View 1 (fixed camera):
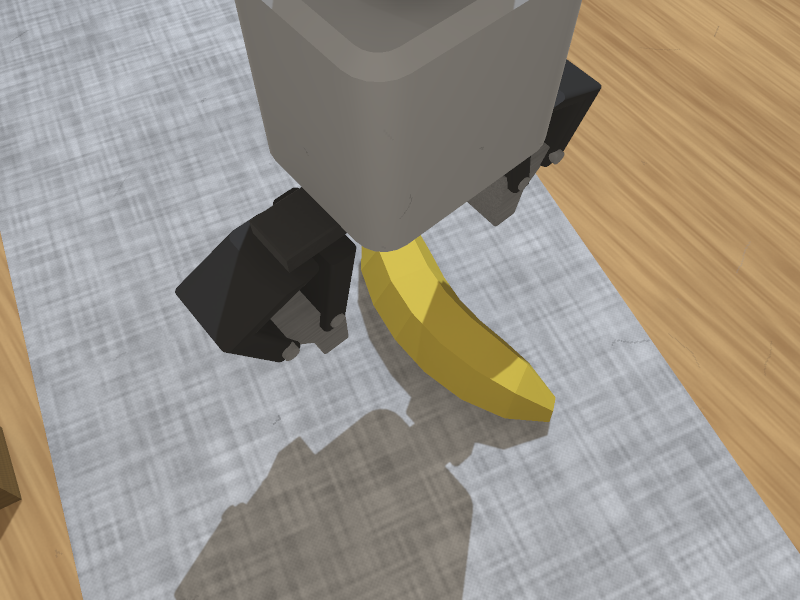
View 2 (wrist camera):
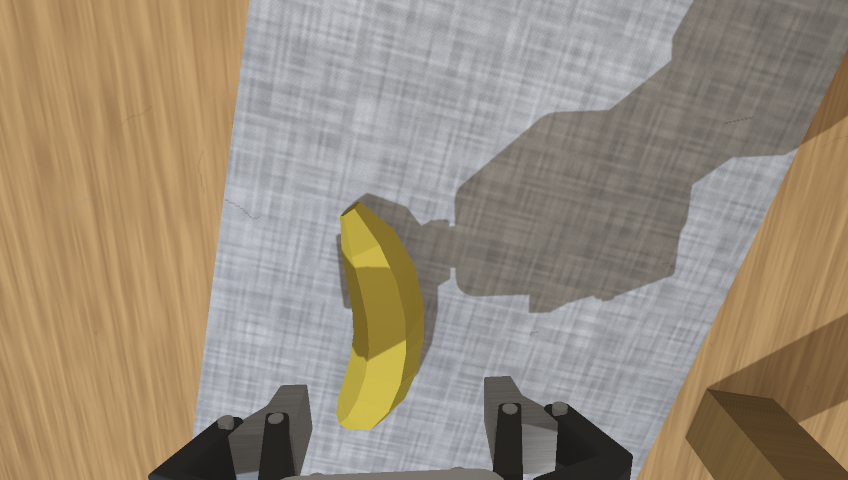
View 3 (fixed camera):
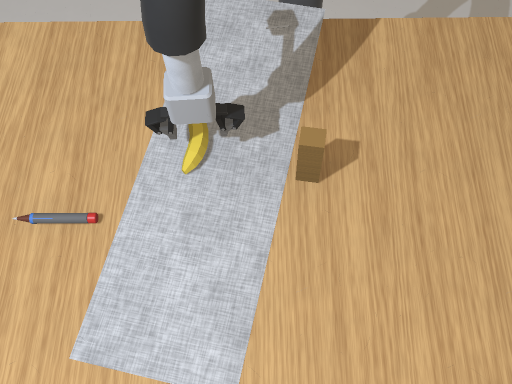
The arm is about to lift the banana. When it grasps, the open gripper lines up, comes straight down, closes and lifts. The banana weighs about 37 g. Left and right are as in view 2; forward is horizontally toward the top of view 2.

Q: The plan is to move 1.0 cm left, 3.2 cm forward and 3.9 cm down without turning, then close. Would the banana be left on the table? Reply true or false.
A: false

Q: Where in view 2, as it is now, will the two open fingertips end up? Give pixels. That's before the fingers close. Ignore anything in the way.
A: (296, 275) and (449, 269)

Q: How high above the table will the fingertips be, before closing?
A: 0.6 cm

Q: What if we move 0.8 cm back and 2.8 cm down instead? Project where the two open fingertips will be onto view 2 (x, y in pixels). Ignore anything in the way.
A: (324, 378) and (474, 371)

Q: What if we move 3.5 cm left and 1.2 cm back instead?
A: (212, 438) and (383, 431)
